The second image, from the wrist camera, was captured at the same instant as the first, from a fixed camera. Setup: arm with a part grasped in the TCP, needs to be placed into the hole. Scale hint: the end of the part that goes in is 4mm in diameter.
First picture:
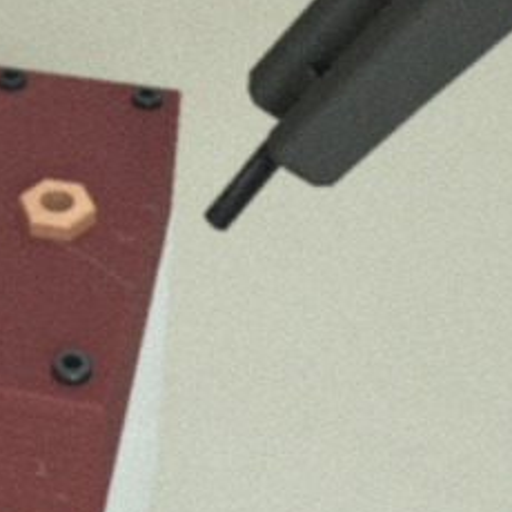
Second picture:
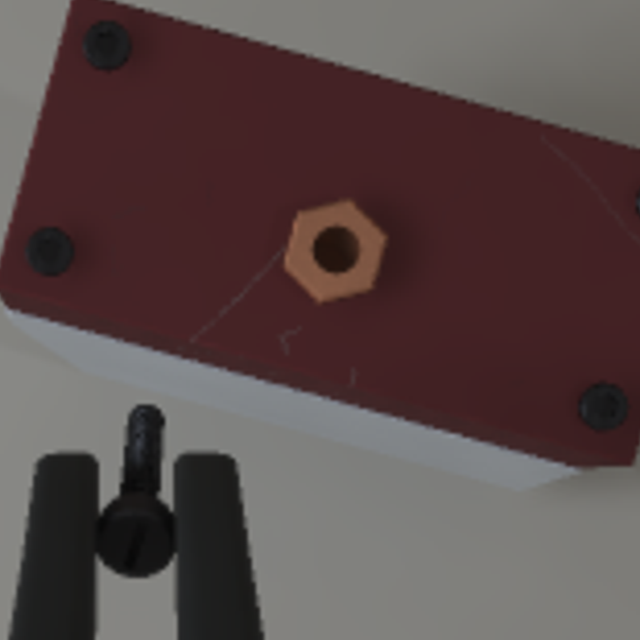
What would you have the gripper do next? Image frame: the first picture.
Tilt the part's back end 28.7° left, pivoting on its tip. Move the part 23 mm left and 19 mm farther from the camera. Then push it straight in.
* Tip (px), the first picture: [215, 221]
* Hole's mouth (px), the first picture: [57, 201]
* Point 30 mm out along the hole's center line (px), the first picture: [61, 35]
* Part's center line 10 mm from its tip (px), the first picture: [257, 171]
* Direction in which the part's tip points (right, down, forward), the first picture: [-0.48, 0.73, 0.49]
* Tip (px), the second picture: [146, 419]
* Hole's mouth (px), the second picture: [336, 249]
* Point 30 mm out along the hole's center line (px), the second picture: [369, 210]
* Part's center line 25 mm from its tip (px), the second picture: [136, 536]
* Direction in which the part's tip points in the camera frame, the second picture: [0.04, -0.49, 0.87]
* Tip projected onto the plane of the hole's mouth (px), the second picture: [145, 423]
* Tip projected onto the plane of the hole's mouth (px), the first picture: [207, 295]
